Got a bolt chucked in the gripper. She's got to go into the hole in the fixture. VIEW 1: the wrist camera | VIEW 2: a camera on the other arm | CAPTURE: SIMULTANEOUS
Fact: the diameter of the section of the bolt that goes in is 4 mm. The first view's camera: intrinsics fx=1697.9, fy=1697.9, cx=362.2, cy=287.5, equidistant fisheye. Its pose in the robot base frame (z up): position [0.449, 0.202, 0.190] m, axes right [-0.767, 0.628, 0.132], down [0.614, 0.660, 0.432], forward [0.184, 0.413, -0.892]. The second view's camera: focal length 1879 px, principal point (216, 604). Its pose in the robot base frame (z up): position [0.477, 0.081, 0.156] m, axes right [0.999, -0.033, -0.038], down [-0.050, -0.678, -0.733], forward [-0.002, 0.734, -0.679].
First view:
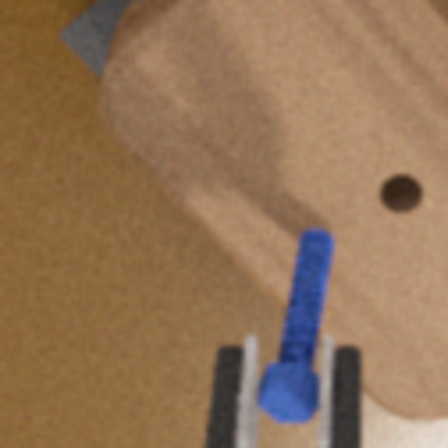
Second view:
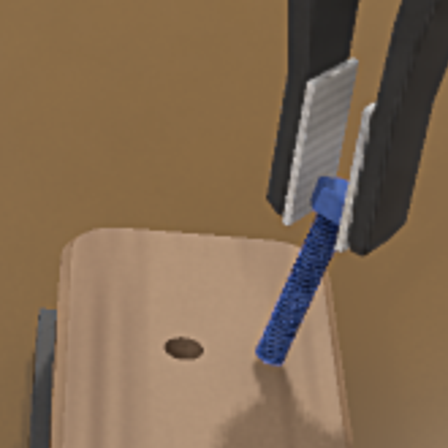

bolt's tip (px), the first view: (317, 240)
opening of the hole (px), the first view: (401, 194)
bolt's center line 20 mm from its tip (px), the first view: (292, 378)
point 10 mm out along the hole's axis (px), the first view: (404, 239)
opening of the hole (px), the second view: (183, 348)
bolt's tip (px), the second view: (268, 357)
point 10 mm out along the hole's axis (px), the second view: (192, 280)
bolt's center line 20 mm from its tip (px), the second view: (333, 216)
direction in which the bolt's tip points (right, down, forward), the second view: [-0.37, 0.77, 0.51]
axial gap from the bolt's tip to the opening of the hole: 0.9 mm
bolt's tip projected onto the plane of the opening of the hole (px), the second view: (267, 363)
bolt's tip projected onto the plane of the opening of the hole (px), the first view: (317, 236)

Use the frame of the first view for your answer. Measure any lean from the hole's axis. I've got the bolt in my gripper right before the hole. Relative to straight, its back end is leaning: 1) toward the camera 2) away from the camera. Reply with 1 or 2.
2

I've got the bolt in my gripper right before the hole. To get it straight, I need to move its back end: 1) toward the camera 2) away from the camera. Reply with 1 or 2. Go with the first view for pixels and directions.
1

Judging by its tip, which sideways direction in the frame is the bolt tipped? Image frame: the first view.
Right

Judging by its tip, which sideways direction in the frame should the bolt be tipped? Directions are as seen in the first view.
Left

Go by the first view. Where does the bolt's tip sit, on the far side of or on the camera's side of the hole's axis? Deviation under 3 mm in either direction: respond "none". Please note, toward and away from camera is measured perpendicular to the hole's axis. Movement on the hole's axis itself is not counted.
far side

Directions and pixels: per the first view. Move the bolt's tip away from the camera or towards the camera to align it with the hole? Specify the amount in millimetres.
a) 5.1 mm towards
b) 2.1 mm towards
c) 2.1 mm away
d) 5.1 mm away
a

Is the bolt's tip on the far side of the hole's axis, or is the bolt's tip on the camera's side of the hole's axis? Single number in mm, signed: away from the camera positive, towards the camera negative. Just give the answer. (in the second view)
-0.5

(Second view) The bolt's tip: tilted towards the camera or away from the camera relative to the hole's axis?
towards

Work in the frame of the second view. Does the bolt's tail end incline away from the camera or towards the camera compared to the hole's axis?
away
